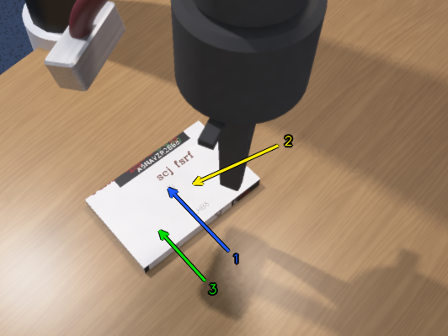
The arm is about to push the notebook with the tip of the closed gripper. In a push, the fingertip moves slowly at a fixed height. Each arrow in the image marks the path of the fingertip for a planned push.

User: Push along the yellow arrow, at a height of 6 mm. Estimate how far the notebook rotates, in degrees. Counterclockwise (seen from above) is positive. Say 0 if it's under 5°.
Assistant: 0

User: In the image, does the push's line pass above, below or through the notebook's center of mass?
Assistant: Through it

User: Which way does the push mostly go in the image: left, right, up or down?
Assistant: left
